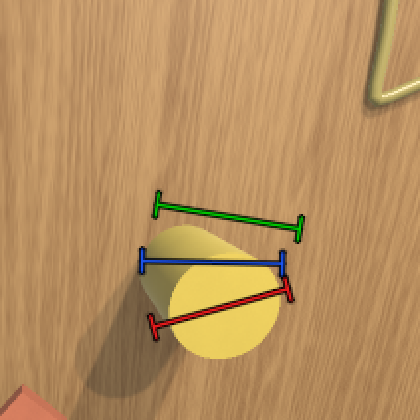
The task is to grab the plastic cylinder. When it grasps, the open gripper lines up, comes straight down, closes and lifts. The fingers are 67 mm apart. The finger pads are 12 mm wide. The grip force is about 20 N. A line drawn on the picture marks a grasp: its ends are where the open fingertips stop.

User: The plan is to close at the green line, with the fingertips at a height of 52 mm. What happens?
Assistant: The fingers miss it, and close on air.
